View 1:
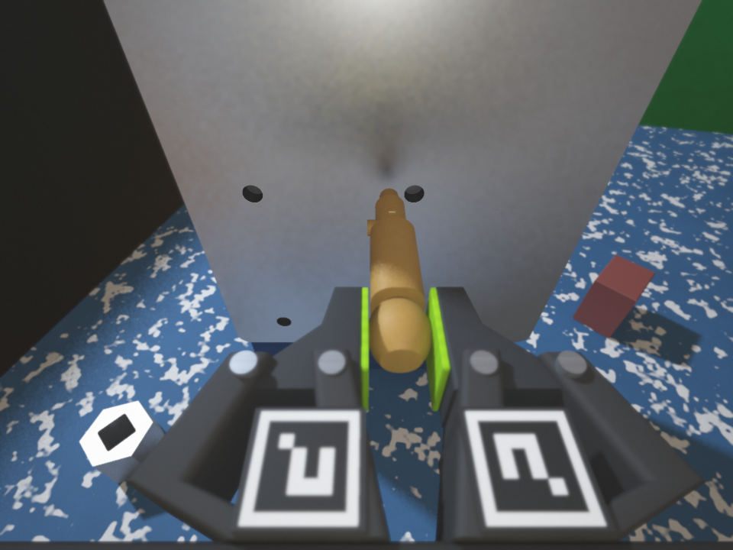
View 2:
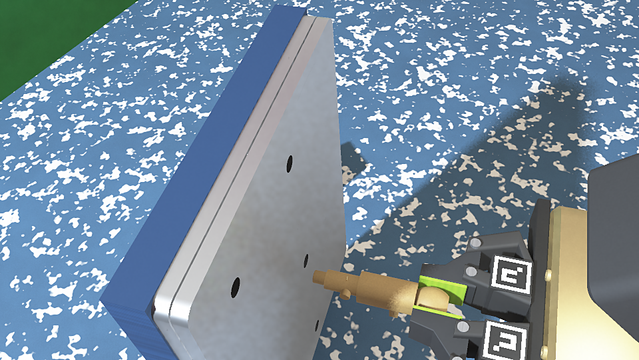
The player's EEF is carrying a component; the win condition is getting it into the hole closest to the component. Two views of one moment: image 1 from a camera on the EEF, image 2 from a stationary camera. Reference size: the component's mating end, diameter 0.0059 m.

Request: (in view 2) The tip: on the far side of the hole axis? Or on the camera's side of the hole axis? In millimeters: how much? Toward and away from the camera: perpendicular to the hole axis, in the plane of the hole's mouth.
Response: camera's side, 7.7 mm
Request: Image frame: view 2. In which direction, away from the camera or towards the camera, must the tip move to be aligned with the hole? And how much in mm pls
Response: away, 7.7 mm
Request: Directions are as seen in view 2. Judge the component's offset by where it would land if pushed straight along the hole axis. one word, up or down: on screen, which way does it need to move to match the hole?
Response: up
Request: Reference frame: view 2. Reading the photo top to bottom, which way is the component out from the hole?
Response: Toward the bottom
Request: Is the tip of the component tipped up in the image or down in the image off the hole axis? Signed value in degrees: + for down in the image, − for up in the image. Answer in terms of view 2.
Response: 0
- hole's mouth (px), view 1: (414, 194)
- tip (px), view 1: (388, 196)
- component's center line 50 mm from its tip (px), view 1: (398, 323)
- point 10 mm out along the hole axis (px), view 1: (417, 211)
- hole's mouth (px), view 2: (305, 260)
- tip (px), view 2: (314, 276)
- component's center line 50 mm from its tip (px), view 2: (424, 301)
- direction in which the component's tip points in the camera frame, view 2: [-0.95, -0.18, 0.24]
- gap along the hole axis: 7.2 mm
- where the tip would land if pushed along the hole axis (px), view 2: (299, 272)
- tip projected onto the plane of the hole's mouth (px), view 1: (388, 183)
